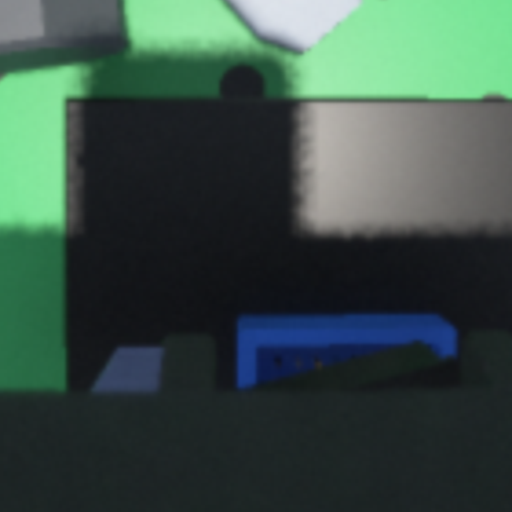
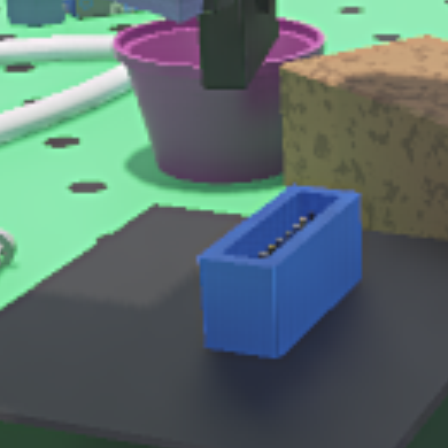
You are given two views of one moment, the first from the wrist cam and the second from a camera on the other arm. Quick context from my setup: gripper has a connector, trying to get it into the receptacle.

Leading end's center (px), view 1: [325, 387]
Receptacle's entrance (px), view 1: [348, 366]
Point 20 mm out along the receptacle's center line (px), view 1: [369, 402]
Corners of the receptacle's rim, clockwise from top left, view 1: [255, 345], [440, 342], [439, 386], [255, 389]
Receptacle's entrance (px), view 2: [283, 223]
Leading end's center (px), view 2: [242, 62]
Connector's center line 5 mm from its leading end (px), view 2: [239, 18]
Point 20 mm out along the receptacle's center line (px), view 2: [275, 58]
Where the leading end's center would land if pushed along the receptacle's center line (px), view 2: [252, 235]
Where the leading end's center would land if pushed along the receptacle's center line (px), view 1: [310, 352]
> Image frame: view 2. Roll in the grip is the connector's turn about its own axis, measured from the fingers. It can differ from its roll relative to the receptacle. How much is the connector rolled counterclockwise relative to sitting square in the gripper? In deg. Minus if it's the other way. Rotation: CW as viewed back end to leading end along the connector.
15
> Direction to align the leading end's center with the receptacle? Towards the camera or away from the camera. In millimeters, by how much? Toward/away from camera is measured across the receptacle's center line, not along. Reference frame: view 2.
4 mm away
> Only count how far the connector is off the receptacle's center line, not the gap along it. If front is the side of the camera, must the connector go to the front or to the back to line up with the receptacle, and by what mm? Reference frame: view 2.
To the back, 4 mm.
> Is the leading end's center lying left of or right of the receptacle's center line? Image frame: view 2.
Left
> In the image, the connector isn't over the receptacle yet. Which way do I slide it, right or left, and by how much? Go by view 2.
Right, 4 mm
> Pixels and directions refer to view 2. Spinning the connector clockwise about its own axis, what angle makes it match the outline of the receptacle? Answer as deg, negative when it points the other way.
15
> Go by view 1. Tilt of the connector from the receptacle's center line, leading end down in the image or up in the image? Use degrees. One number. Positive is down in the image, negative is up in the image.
0
